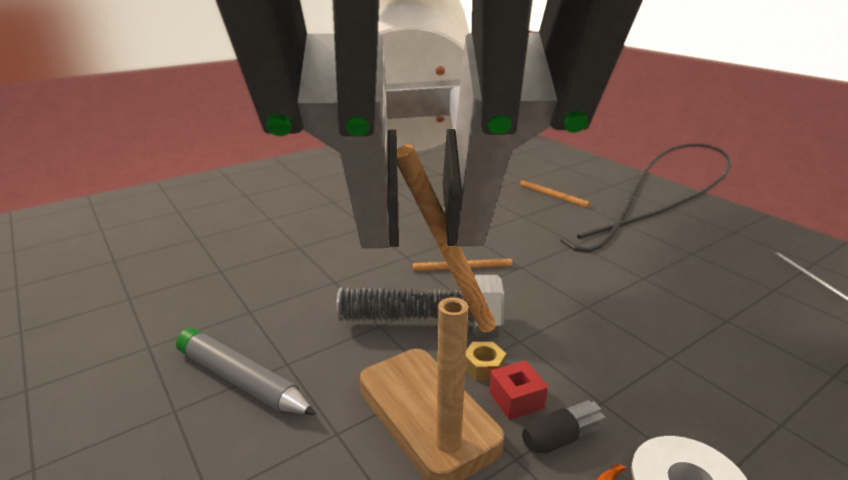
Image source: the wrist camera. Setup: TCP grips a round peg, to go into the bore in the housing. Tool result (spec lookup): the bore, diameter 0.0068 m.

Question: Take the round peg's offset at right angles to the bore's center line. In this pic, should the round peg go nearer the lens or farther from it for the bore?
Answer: Farther

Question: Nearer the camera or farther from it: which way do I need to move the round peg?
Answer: Farther from it.

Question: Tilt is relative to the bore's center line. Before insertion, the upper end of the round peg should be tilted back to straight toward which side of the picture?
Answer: Right

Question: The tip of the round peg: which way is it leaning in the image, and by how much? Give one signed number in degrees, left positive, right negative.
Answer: -21.0°

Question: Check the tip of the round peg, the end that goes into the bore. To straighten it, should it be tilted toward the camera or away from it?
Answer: Toward the camera
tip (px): [487, 325]
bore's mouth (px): [453, 306]
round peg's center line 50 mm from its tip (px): [430, 208]
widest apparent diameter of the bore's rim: 19 px
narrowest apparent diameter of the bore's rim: 11 px
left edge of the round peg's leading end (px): [479, 327]
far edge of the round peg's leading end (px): [487, 319]
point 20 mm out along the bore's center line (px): [455, 259]
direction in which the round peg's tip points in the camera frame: [0.38, 0.72, 0.58]
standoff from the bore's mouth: 8 mm
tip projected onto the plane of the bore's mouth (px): [486, 346]
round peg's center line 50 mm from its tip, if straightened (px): [498, 181]
